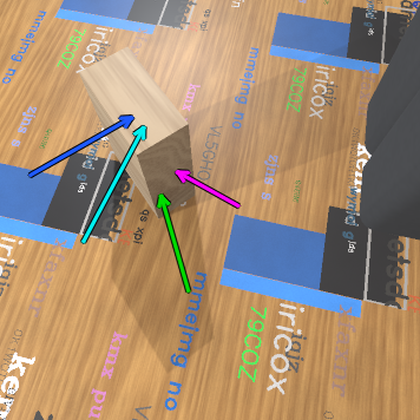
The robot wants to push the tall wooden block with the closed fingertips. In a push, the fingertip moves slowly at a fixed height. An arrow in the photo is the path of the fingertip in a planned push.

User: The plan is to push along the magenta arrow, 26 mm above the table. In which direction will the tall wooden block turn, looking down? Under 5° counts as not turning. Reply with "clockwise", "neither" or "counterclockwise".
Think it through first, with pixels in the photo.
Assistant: The push goes from (238, 205) to (177, 172).
In the photo, it goes mostly left.
The center of mass is at (144, 141). Projected to the push's height, it's at (148, 155).
The push's line passes through the center of mass.
Pushing left, through the center of mass, slides it with almost no turn.
Answer: neither
